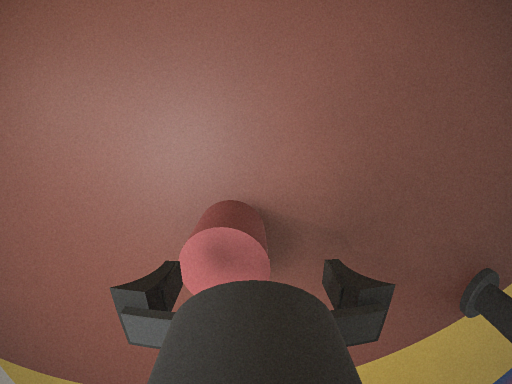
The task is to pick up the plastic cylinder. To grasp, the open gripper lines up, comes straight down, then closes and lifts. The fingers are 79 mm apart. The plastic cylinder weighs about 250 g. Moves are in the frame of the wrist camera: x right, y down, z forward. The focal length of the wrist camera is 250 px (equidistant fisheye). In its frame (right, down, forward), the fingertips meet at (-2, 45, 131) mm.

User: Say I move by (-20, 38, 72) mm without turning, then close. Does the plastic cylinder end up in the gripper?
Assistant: No

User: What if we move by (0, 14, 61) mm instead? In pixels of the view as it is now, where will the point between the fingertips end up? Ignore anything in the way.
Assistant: (253, 266)

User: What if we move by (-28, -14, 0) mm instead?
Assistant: (201, 249)

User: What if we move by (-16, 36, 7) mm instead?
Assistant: (226, 324)

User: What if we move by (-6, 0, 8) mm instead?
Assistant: (242, 269)

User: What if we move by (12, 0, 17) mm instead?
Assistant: (272, 265)

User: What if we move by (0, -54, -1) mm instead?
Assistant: (252, 175)

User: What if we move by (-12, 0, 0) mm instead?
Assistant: (230, 274)

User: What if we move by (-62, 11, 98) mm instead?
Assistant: (188, 249)
